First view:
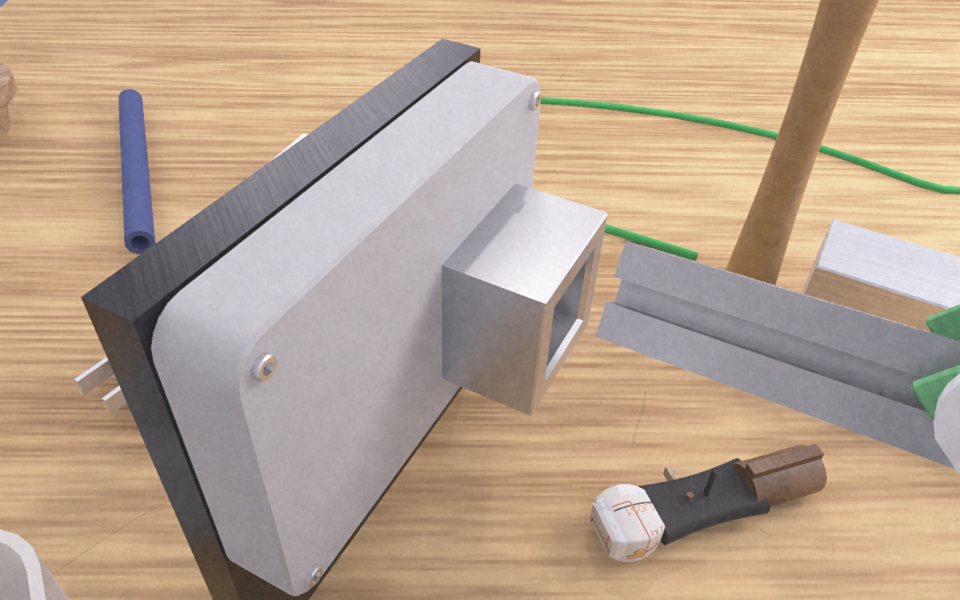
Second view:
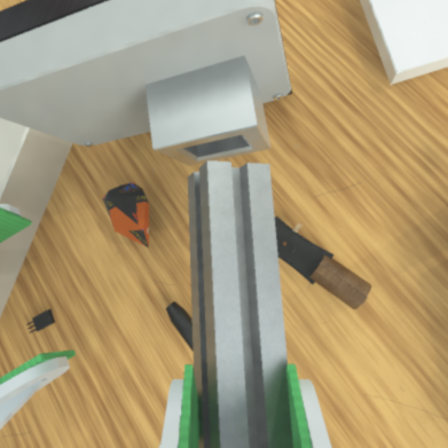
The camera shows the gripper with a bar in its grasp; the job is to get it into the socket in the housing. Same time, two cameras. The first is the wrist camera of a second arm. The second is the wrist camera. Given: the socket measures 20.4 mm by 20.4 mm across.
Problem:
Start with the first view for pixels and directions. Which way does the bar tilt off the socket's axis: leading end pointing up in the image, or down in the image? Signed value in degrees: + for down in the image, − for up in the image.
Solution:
1

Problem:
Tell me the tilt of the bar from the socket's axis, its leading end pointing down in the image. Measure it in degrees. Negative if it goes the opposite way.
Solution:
1

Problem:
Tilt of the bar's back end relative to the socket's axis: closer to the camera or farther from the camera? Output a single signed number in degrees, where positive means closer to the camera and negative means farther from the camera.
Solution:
7

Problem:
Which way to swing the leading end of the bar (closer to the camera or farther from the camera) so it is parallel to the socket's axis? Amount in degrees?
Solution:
closer, 7°

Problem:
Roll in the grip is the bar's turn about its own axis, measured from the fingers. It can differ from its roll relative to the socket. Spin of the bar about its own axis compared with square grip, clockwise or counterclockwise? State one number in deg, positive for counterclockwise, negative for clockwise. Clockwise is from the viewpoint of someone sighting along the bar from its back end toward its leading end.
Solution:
-23

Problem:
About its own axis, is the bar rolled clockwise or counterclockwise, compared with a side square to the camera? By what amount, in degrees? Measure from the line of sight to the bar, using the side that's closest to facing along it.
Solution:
counterclockwise, 4°

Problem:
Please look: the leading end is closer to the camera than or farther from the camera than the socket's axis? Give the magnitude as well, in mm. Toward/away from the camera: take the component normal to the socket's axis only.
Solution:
closer, 3.0 mm
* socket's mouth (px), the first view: (569, 314)
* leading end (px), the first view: (624, 290)
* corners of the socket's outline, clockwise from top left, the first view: (593, 253), (581, 320), (546, 376), (556, 308)
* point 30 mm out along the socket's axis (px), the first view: (703, 364)
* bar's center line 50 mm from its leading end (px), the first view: (877, 374)
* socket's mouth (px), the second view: (217, 149)
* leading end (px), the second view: (226, 170)
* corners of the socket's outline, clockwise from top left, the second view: (179, 149), (239, 136), (250, 149), (198, 160)
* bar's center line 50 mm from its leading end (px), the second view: (236, 339)
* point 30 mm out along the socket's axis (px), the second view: (230, 235)
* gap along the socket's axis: 9.8 mm
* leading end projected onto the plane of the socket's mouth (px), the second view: (221, 141)
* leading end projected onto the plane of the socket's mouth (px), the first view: (581, 275)
